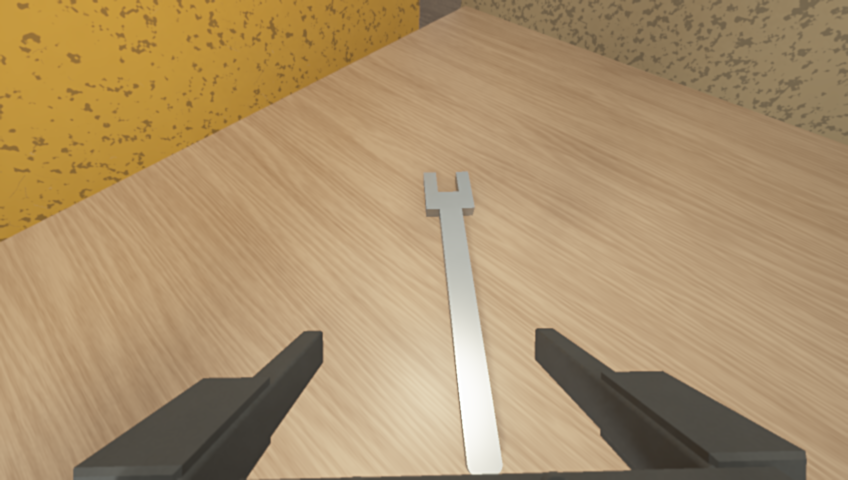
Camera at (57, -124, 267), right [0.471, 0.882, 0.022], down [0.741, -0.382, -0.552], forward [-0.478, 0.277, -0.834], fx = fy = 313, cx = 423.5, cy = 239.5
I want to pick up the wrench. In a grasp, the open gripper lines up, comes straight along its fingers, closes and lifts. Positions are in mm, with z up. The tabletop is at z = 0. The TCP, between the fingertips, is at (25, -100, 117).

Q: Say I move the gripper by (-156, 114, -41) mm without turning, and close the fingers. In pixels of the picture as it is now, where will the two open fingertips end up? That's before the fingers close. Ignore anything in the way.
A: (402, 144) and (509, 145)

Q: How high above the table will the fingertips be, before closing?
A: 76 mm

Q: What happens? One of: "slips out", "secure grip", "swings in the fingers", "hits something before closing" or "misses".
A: misses

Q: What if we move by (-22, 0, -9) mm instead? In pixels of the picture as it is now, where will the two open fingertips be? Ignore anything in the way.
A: (314, 313) and (502, 311)

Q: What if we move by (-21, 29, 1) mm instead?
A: (364, 282) and (552, 281)
